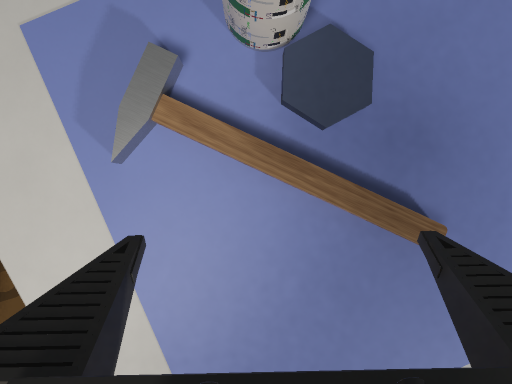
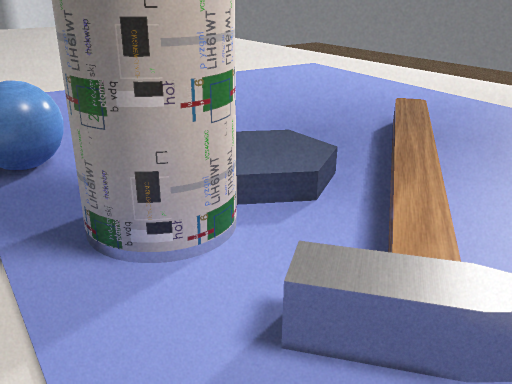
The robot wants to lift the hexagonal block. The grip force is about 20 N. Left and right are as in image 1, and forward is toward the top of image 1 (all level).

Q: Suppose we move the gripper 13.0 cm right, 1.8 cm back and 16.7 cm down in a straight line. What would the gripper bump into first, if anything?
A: Nothing
